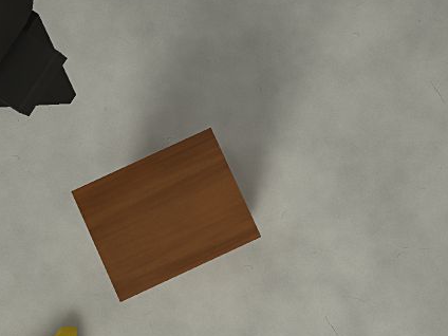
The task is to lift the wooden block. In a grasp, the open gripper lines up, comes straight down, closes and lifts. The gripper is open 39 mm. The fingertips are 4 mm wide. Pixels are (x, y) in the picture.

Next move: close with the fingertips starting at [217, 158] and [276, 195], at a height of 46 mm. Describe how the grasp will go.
A finger hits the wooden block on the way in.
